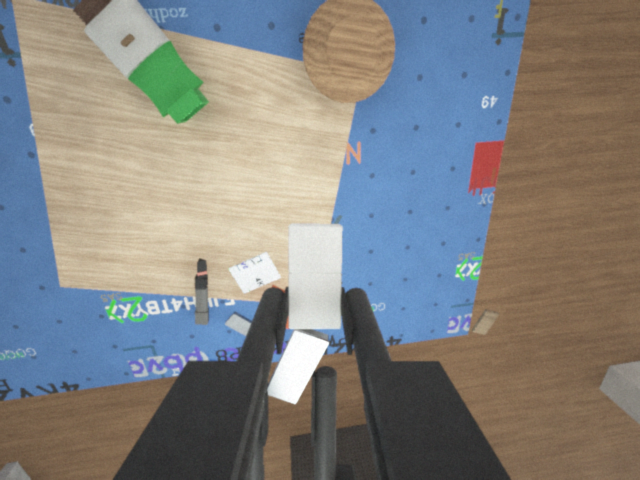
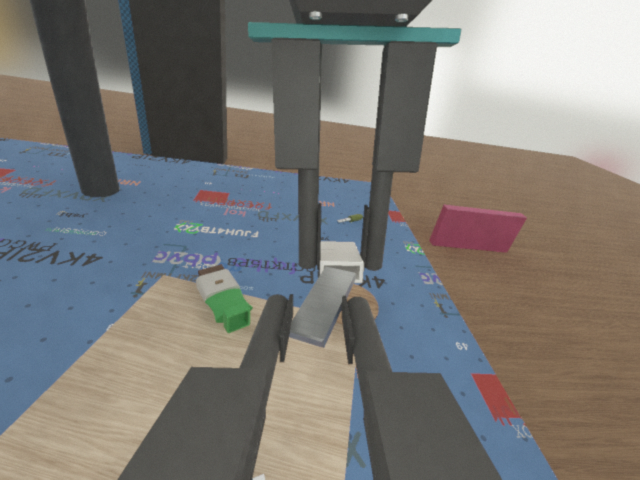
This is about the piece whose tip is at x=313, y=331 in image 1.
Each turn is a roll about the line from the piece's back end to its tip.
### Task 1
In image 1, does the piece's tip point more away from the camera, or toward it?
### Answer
Toward
